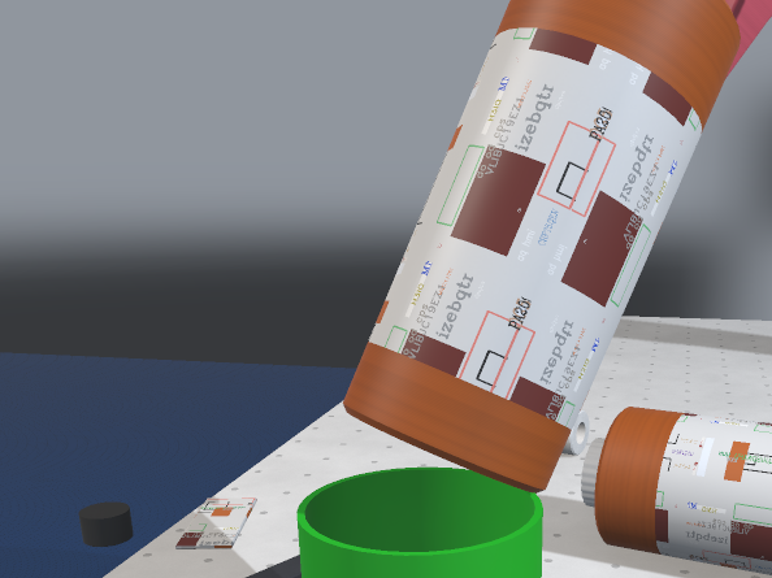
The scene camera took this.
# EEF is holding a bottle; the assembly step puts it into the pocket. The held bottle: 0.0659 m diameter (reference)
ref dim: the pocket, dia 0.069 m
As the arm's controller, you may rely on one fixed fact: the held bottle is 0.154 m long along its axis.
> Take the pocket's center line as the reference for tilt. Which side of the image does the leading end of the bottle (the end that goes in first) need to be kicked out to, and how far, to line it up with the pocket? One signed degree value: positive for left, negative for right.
-24°

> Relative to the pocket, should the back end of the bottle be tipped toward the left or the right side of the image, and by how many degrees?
Toward the left side, 24 degrees

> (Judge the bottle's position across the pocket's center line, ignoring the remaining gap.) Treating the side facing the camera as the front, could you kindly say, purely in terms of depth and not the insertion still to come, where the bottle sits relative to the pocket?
Behind it

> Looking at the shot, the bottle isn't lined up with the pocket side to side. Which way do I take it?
Left

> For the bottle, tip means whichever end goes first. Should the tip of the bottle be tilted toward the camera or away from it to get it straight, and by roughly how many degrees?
Away from the camera, 14°

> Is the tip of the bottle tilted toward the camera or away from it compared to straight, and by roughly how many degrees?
Toward the camera, 14°
